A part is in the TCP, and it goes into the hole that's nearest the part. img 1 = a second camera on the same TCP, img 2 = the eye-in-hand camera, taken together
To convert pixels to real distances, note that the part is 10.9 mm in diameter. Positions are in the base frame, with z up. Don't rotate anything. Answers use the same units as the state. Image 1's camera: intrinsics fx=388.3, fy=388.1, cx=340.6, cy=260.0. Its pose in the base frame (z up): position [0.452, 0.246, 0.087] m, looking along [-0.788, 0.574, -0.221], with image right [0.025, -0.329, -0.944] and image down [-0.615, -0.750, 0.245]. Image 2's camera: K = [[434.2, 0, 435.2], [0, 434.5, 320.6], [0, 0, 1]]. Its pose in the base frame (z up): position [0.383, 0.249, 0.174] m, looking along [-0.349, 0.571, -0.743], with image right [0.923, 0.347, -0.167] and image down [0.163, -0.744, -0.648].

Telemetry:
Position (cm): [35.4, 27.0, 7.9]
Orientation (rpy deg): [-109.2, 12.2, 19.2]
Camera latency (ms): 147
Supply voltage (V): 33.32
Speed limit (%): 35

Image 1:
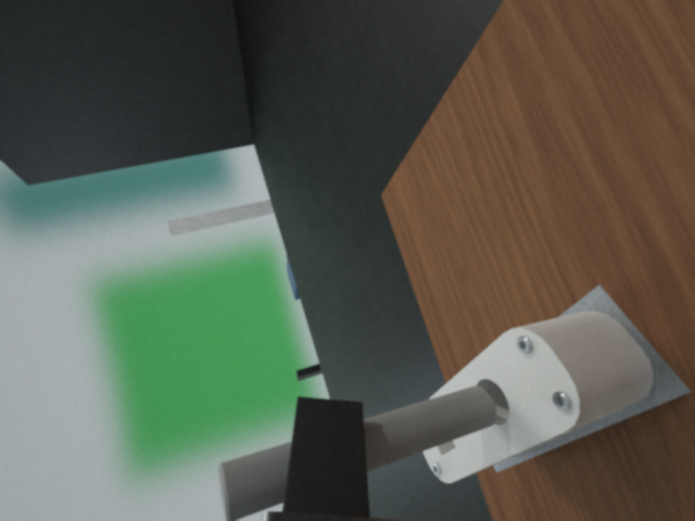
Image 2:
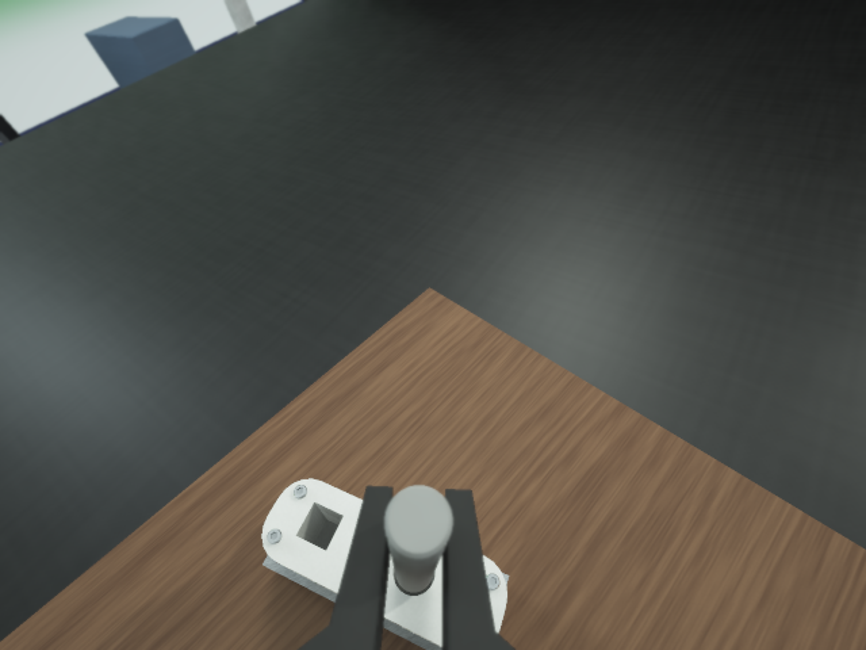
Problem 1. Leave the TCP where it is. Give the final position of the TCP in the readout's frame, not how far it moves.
[35.4, 27.0, 7.9]

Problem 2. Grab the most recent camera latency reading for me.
147 ms

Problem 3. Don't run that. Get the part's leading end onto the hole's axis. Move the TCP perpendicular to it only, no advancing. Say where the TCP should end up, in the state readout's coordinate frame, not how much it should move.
[35.4, 27.0, 7.9]
